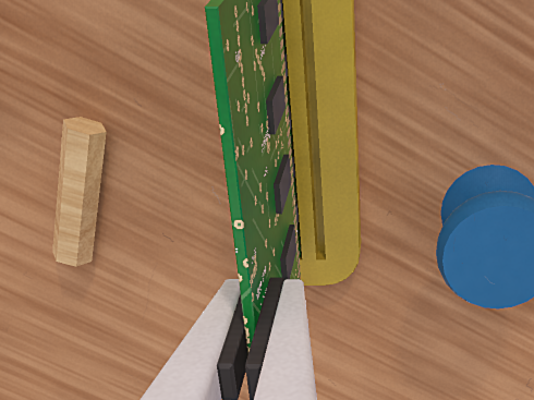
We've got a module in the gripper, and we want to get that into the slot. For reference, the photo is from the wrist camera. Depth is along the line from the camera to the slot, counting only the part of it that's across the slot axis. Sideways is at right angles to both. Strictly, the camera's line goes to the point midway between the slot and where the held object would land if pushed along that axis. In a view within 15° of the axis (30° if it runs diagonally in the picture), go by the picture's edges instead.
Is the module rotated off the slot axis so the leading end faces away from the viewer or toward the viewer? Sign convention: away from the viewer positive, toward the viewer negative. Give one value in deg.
-1
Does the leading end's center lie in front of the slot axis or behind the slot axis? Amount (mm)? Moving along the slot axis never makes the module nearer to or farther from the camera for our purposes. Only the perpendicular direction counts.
In front, 2.3 mm
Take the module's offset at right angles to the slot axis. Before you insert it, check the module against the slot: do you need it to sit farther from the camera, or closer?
Farther
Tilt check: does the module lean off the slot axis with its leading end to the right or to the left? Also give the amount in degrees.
0°
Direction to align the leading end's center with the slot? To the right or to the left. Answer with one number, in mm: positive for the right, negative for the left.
-2.4
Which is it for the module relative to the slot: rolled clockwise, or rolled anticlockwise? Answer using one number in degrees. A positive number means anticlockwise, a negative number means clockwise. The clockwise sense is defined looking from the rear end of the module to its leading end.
0
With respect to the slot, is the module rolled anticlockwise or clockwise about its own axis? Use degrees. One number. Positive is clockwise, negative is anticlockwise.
0
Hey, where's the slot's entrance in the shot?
(311, 103)
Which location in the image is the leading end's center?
(291, 203)
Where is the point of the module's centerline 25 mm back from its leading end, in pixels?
(274, 264)
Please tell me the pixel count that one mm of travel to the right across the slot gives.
3.7
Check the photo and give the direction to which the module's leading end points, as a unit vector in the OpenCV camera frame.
[0.01, -0.56, 0.83]
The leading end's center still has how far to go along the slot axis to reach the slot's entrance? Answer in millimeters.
70.7 mm
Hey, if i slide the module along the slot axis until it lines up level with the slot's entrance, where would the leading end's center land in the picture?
(322, 99)
